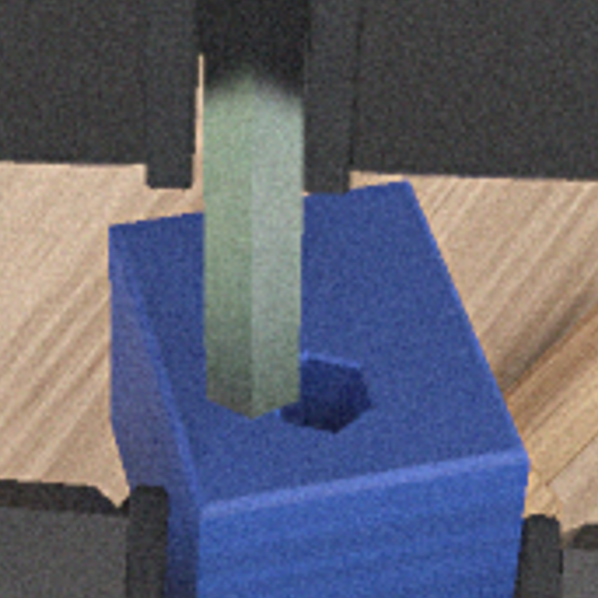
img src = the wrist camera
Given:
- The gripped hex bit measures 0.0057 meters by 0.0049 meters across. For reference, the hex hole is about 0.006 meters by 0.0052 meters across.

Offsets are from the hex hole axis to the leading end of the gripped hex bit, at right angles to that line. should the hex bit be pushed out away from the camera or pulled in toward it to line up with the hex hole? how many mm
pushed out away from the camera, 4.5 mm
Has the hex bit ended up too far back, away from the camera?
No
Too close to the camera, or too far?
Too close.
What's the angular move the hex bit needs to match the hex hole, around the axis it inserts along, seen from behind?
15 degrees counterclockwise
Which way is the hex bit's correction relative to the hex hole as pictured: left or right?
Right
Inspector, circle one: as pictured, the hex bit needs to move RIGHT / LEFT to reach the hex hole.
Right
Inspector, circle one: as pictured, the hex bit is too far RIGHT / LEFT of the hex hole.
Left
